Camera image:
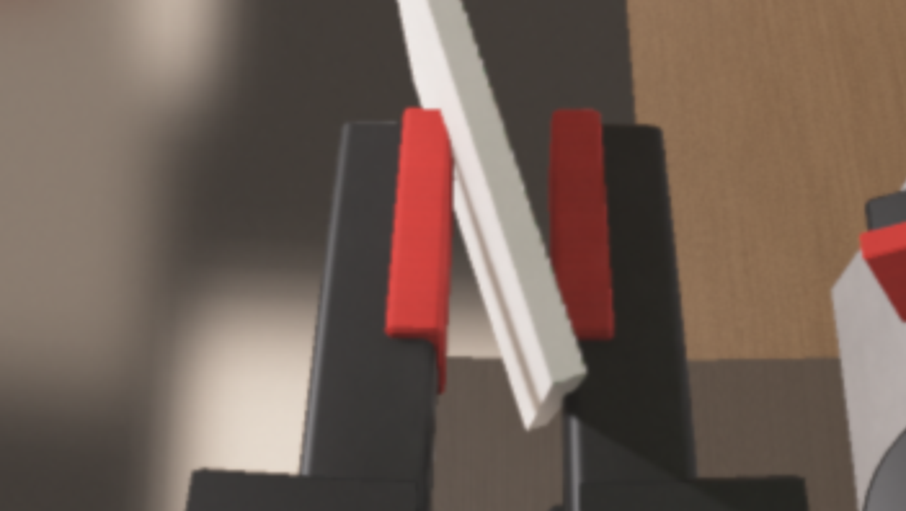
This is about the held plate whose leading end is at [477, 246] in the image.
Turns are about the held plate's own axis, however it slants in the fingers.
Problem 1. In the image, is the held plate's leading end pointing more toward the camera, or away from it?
Away

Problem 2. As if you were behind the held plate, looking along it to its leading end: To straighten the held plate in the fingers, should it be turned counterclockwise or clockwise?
Clockwise

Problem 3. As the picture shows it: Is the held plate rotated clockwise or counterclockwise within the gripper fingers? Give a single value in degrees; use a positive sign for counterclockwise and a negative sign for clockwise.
18
